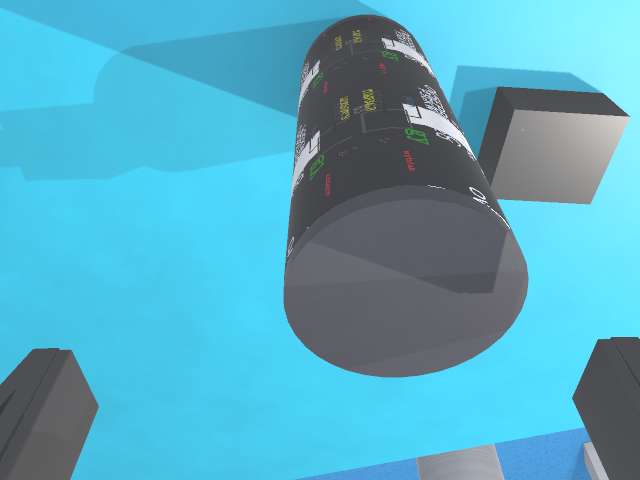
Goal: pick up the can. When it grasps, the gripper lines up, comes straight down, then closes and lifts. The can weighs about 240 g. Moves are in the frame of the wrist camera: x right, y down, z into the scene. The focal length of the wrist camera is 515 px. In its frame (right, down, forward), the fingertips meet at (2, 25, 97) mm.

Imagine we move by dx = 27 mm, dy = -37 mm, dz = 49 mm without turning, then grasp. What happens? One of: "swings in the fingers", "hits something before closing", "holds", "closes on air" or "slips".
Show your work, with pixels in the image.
Open fingertips: (259, 202) and (589, 194)
Their height above the table: 93 mm
Way in: clear.
The fingers overlap it by 41 mm from their tips.
Width at the pads: 55 mm
Once gripped, the pads press on it head-on.
Weight: about 240 g
Center of mass: (377, 155), 0 mm horizontally from the middle of where it's gripped
The pads can hold that.
Answer: holds
